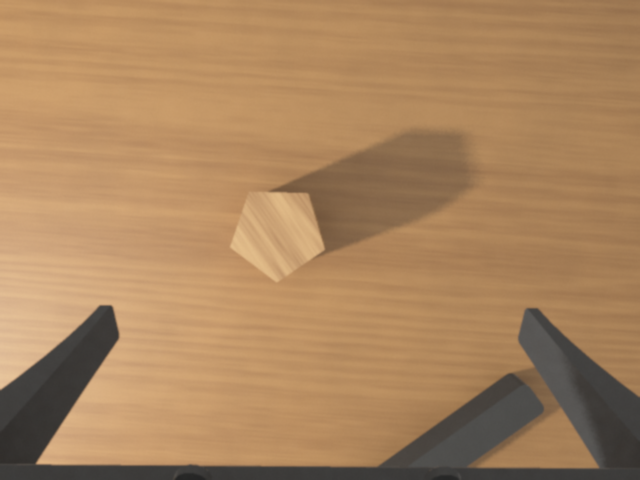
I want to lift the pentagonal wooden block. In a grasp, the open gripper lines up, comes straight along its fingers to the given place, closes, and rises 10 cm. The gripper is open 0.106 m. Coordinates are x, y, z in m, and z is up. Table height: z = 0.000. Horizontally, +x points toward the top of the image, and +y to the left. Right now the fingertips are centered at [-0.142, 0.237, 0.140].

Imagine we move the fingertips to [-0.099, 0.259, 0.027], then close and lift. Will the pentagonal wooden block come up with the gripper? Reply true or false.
true
